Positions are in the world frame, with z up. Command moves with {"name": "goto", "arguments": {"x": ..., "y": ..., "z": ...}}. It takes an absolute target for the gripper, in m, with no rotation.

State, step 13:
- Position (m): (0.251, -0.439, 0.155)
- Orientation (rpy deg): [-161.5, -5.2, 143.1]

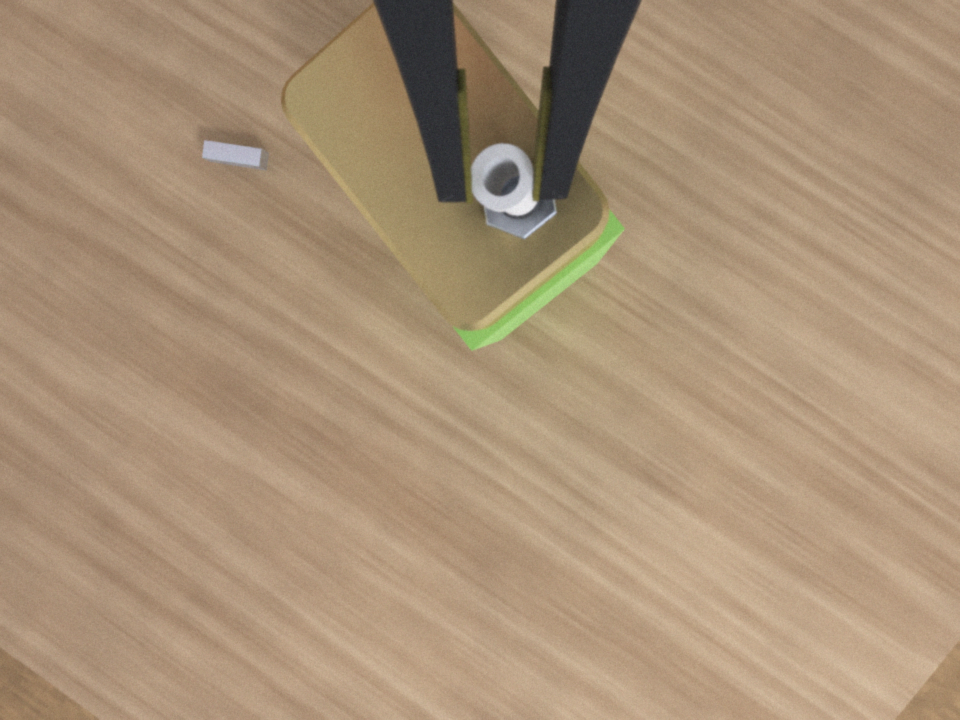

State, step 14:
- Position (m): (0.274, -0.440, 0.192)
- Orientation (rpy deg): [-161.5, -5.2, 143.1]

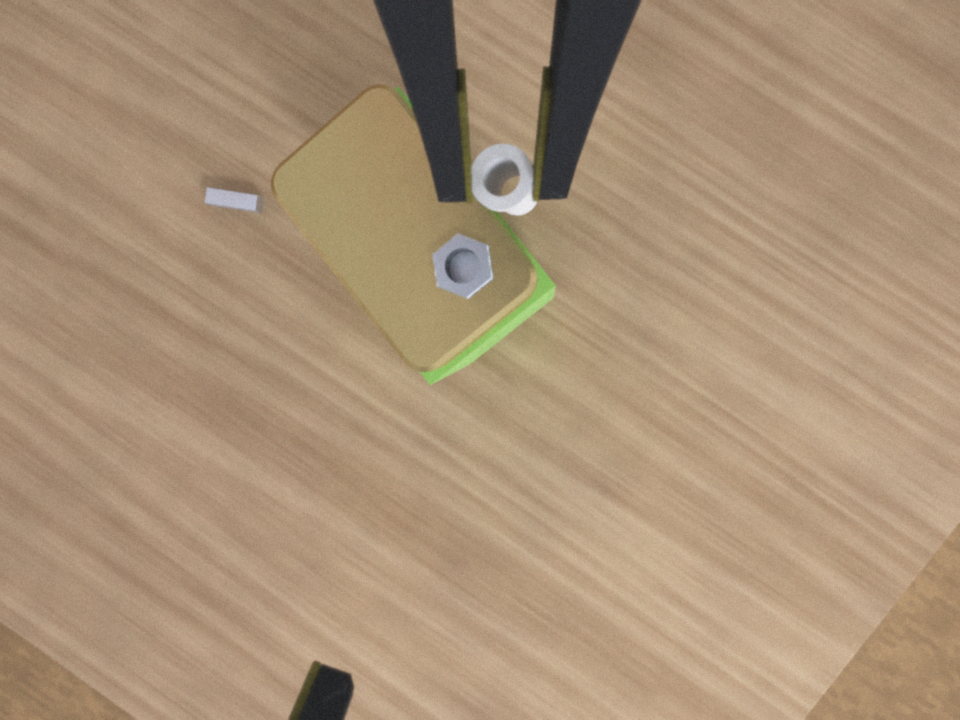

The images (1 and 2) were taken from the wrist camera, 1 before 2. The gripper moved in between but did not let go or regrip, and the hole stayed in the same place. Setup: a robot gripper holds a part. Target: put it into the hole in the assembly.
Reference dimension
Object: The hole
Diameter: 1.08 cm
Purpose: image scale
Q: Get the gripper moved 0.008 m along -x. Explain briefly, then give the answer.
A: Now at (0.274, -0.440, 0.192)
Move by (-0.008, 0.000, 0.000)
x: 0.274 - 0.008 = 0.266
y: -0.440 + 0.000 = -0.440
z: 0.192 + 0.000 = 0.192
Final answer: {"name": "goto", "arguments": {"x": 0.266, "y": -0.440, "z": 0.192}}

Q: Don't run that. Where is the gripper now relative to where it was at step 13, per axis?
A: (0.023, -0.001, 0.037)
